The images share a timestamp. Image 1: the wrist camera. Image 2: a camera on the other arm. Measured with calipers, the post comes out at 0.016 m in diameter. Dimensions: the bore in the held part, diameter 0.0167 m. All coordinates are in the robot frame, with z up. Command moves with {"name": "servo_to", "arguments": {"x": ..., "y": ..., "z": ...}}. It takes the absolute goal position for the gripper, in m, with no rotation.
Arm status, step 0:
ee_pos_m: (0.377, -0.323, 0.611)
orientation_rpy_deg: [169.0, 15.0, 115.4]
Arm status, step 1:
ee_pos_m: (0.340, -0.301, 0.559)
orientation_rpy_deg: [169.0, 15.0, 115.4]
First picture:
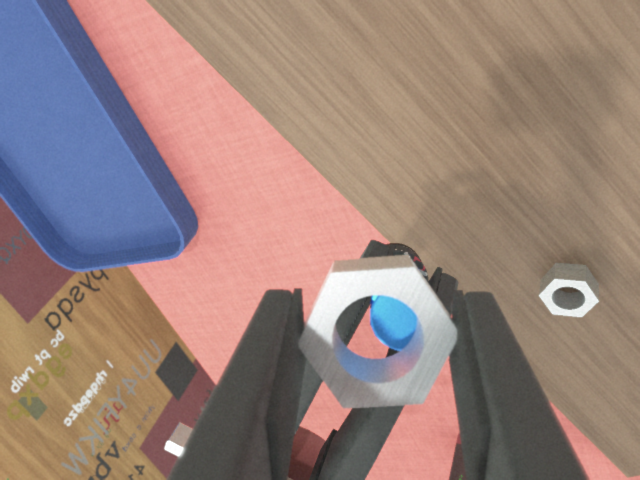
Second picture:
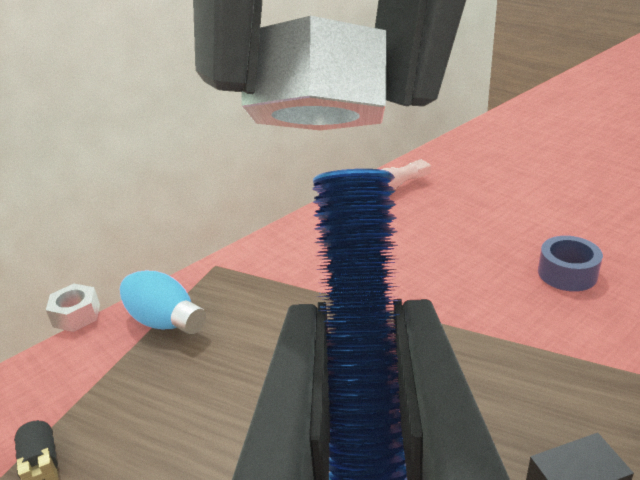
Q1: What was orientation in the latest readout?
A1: [169.0, 15.0, 115.4]
